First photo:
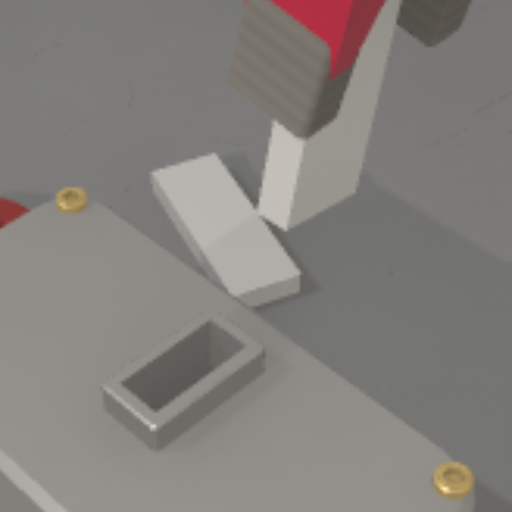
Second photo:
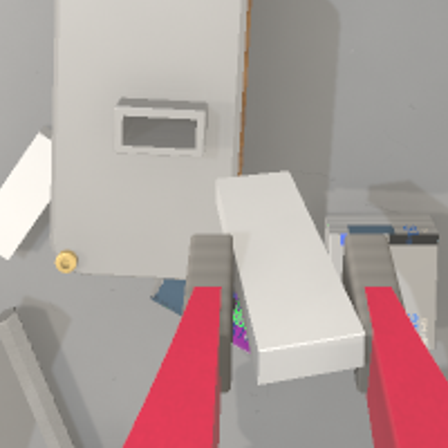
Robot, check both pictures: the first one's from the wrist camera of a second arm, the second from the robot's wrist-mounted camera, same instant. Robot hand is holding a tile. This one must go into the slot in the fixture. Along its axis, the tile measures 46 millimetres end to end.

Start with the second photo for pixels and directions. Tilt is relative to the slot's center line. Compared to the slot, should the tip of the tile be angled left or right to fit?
Right.
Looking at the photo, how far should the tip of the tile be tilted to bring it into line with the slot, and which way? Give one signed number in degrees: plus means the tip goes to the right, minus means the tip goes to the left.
11°
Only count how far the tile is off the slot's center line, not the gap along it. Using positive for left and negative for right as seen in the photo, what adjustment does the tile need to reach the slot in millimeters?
+24.2 mm
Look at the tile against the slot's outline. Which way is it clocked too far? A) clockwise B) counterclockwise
B
